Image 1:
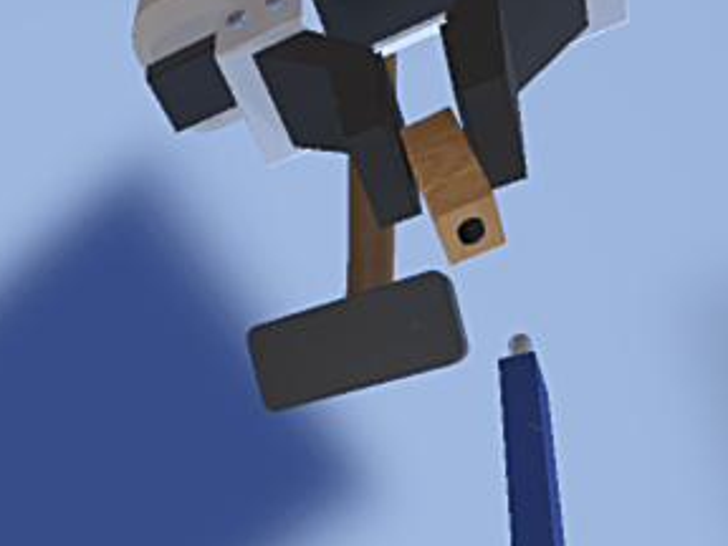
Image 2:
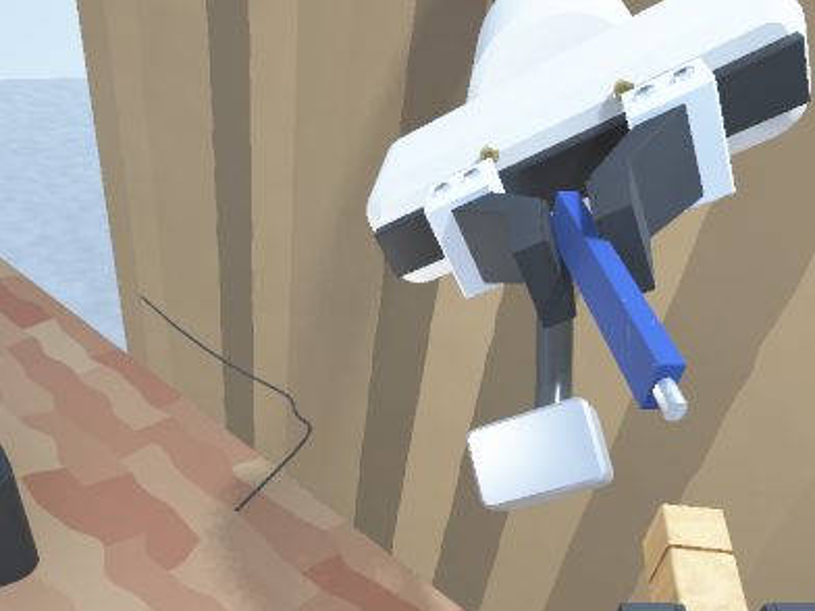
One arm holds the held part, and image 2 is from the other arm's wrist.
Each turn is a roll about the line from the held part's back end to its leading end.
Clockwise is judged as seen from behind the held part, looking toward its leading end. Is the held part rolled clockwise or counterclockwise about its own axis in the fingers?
counterclockwise
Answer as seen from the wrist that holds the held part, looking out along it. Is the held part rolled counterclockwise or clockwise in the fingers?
counterclockwise
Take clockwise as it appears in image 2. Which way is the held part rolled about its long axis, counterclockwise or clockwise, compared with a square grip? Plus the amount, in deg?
31 deg clockwise
